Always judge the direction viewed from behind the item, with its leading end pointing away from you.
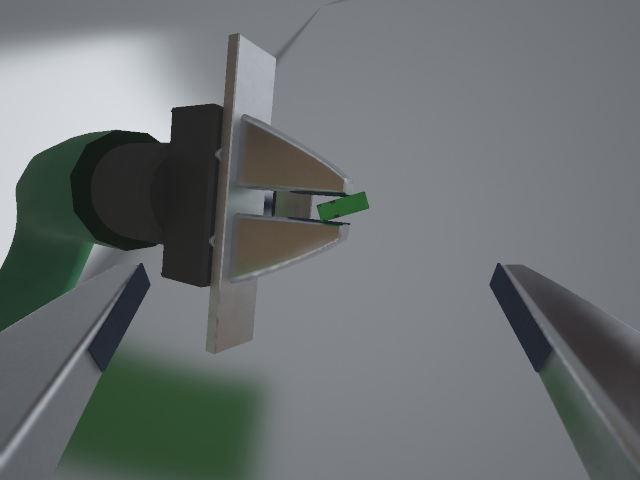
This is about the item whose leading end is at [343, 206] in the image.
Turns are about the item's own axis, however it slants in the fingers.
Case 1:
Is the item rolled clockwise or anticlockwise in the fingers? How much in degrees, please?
Clockwise, 22°
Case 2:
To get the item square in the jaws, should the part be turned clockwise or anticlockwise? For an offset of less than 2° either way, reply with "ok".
Anticlockwise
